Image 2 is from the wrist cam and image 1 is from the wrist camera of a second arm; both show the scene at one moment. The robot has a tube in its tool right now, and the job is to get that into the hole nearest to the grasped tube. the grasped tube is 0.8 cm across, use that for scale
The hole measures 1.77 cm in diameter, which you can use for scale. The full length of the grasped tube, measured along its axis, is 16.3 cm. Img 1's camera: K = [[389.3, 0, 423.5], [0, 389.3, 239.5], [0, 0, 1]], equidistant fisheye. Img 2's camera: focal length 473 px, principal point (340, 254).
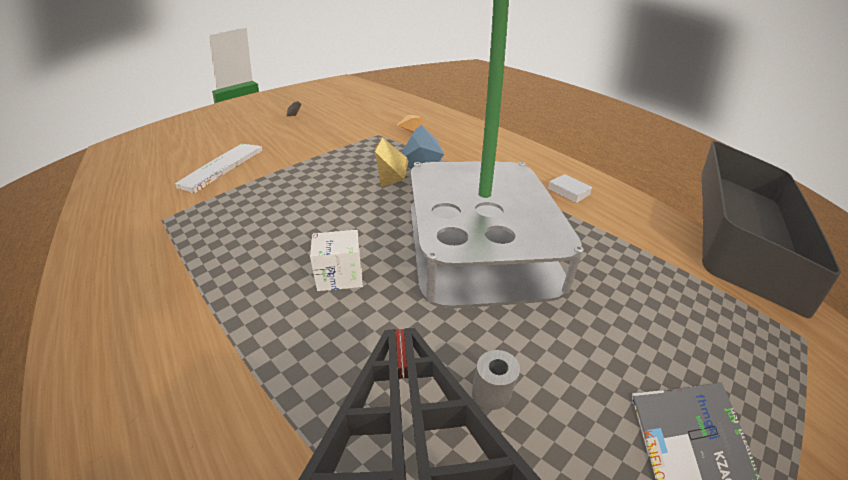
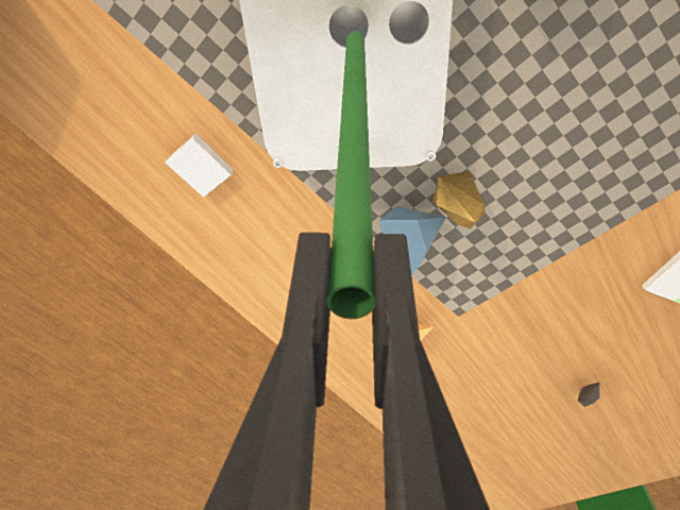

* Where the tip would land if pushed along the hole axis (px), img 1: (483, 206)
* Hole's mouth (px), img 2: (348, 27)
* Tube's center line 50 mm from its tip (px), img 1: (492, 115)
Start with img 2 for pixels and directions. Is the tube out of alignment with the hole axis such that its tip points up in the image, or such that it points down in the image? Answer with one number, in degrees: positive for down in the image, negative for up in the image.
0.0
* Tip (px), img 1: (484, 194)
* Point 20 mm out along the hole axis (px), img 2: (347, 38)
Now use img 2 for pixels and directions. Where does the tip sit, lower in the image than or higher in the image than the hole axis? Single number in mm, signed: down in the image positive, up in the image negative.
3.7
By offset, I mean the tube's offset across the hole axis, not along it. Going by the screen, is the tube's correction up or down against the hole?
The correction is up on the screen.
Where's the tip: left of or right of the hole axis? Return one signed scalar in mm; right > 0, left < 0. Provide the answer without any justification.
3.2
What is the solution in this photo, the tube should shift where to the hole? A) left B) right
A
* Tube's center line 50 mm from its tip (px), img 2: (354, 79)
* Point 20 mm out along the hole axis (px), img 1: (492, 180)
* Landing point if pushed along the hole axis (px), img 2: (355, 36)
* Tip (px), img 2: (355, 40)
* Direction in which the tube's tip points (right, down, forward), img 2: [0.03, -0.62, 0.78]
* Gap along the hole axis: 8.1 mm
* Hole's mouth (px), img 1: (489, 209)
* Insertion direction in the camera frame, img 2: [0.03, -0.62, 0.78]
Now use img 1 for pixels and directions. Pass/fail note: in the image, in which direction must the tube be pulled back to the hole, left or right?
Right
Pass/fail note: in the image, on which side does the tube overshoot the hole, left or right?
Left
